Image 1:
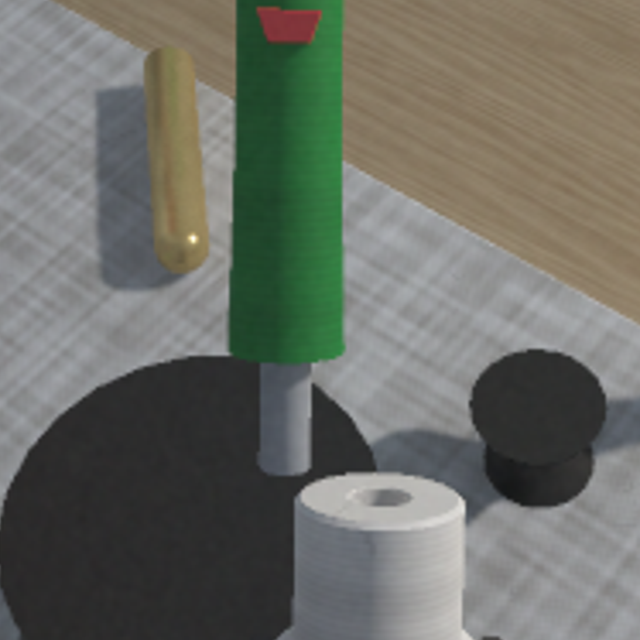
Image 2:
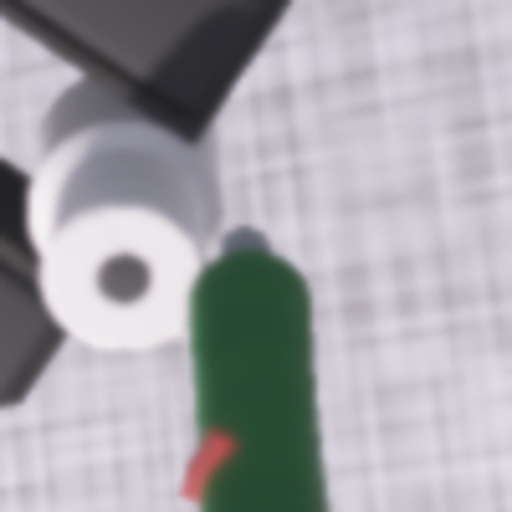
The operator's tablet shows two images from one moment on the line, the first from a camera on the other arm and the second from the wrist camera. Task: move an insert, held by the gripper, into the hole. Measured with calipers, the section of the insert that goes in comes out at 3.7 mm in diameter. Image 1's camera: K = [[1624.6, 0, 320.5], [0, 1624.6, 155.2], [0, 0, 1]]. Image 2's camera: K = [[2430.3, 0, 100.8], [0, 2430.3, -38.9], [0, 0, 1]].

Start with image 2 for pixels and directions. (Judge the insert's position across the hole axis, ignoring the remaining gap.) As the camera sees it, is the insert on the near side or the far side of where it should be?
the near side
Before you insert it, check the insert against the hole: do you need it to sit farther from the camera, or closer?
Farther
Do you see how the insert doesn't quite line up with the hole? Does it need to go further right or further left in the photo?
It needs to go further left.
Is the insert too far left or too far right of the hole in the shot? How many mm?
Right, 8.6 mm
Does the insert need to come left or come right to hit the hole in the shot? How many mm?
Left, 8.6 mm
